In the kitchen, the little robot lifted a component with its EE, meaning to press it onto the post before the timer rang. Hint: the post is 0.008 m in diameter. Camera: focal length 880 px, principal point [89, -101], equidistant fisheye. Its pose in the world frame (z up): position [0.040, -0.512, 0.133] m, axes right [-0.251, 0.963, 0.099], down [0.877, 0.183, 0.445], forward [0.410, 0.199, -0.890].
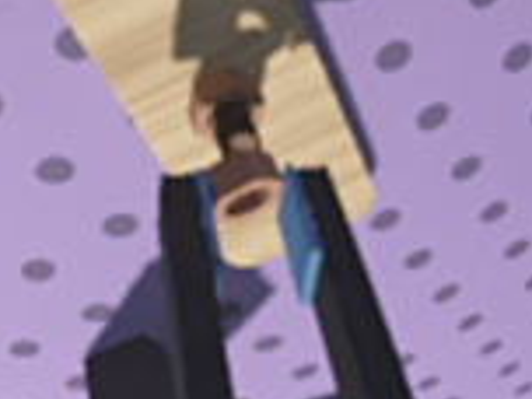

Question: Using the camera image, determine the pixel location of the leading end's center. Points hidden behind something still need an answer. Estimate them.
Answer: [232, 170]
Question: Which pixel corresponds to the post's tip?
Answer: [241, 150]
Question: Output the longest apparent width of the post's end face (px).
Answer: 44
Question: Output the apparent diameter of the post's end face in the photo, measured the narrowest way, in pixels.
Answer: 30
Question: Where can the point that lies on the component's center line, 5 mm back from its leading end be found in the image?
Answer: [243, 194]
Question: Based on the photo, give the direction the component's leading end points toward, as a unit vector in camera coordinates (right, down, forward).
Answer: [-0.30, -0.63, 0.72]
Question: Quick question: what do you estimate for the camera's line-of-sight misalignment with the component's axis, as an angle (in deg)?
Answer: 64.1
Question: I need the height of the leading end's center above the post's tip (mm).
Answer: 3.5
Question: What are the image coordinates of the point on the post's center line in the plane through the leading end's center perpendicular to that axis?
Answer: [246, 164]
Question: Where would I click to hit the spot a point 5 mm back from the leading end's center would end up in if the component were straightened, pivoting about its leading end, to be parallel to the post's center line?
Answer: [239, 190]
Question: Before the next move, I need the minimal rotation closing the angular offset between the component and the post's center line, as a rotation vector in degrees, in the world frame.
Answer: [15, -10, 0]
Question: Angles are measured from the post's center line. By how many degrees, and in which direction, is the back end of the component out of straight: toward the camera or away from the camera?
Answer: 17.3°, away from the camera
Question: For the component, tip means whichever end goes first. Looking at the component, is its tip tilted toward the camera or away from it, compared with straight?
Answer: toward
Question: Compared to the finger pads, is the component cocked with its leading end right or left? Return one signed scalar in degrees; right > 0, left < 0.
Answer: -16.6
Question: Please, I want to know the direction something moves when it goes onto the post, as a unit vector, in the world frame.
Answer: [0.00, 0.00, -1.00]
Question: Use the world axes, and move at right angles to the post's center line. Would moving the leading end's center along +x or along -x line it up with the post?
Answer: -x
